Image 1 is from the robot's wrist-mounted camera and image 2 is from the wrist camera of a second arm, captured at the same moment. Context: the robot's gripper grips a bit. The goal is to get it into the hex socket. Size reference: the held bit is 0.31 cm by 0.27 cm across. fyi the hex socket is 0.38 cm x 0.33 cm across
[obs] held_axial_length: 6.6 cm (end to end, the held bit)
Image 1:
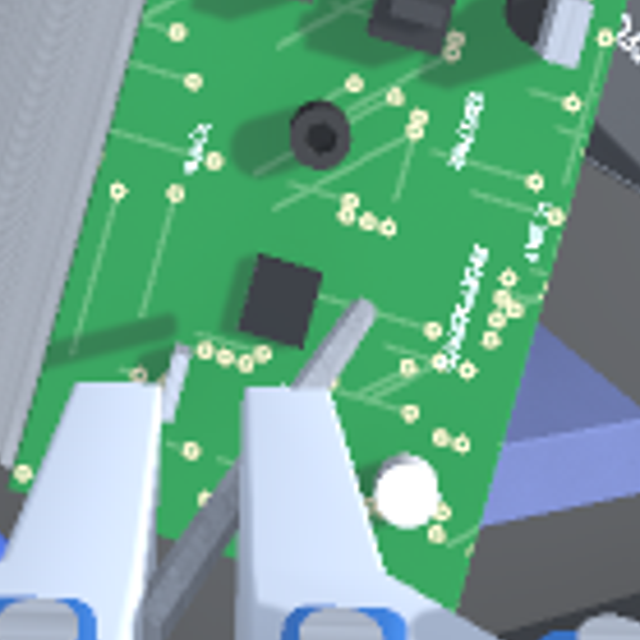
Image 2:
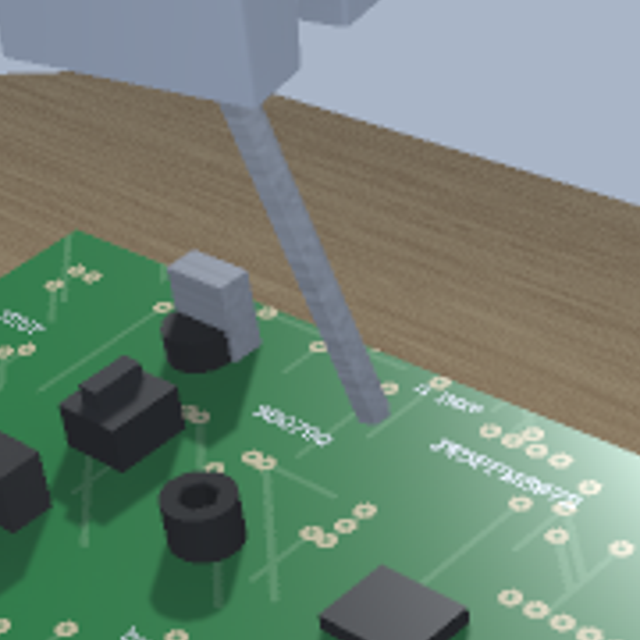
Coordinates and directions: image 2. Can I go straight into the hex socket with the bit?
Not yet. Swing the bit's rear end 10° right and 12° away from the camera, pivoting on its tip. Twist it 14° clockwise, as seen from its rear end. Shift the bit 16.2 mm left and 5.2 mm away from the camera. Then guide it straight in.

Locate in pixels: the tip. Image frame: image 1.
[362, 311]

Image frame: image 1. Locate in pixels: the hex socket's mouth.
[320, 139]

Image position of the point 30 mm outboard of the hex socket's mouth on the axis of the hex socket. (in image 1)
[324, 216]

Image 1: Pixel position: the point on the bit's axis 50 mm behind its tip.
[218, 519]

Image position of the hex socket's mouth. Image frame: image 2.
[198, 495]

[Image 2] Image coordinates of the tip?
[374, 413]

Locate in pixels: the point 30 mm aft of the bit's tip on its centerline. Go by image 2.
[266, 164]

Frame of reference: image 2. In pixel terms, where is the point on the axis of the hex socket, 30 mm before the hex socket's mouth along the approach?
[137, 210]

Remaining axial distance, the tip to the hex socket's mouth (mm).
9.6 mm

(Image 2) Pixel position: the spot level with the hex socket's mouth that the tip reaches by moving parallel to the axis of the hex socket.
[389, 504]

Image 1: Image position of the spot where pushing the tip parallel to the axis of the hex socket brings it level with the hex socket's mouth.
[358, 280]

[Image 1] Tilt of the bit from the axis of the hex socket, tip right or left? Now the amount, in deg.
right, 15°

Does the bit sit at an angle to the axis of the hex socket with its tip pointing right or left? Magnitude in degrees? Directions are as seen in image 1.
right, 15°
